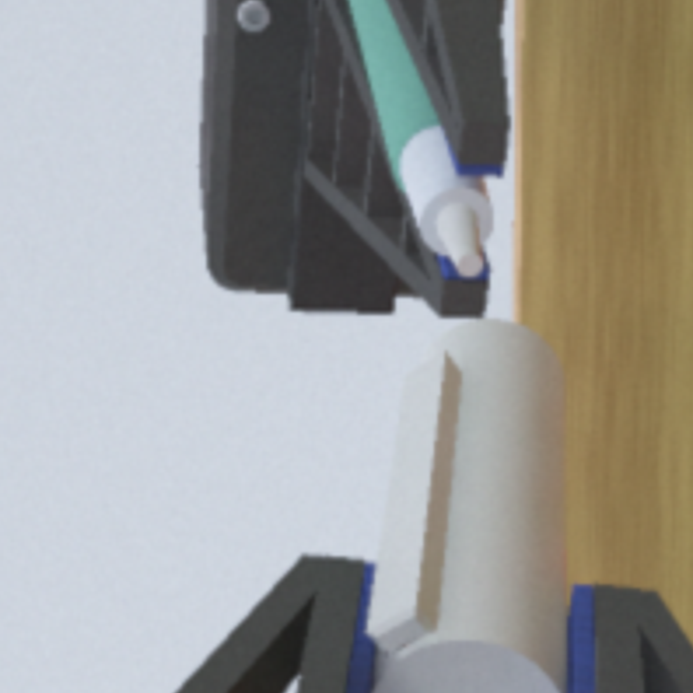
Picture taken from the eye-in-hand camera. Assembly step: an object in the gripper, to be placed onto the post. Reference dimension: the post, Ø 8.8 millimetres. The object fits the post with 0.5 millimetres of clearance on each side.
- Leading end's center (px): (489, 387)
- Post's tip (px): (469, 265)
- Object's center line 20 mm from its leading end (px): (482, 492)
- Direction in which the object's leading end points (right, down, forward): [0.08, -0.54, 0.84]
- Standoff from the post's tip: 30.4 mm
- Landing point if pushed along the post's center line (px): (446, 236)
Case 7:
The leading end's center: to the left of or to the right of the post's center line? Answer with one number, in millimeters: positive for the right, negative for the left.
-1.5
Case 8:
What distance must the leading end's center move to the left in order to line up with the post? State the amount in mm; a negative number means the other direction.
-1.5
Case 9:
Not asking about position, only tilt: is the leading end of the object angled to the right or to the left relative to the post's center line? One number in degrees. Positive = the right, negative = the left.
+8
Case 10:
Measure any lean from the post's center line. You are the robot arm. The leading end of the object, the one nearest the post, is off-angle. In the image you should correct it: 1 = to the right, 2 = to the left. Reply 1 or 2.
2
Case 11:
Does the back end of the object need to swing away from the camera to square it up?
Yes
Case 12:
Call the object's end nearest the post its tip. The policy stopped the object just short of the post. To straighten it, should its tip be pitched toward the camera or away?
Its tip should be pitched toward the camera.
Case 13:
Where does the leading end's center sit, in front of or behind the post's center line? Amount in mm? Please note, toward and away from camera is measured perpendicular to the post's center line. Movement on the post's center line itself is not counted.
In front, 3.8 mm
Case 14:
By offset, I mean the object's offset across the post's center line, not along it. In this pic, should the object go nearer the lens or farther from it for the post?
Farther
